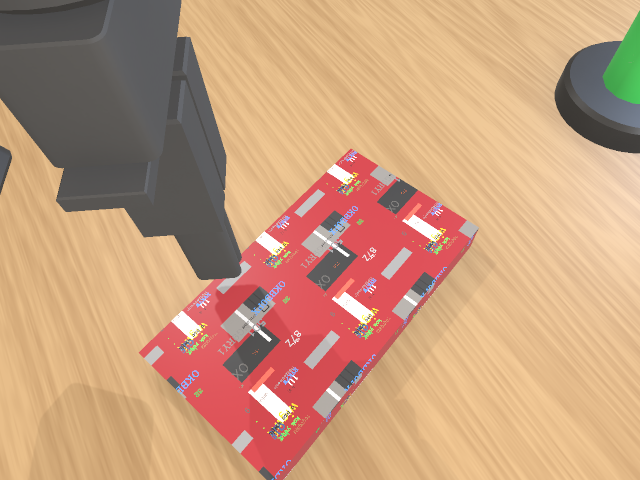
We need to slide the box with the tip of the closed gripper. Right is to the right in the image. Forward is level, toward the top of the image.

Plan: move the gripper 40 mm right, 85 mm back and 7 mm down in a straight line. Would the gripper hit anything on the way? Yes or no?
No
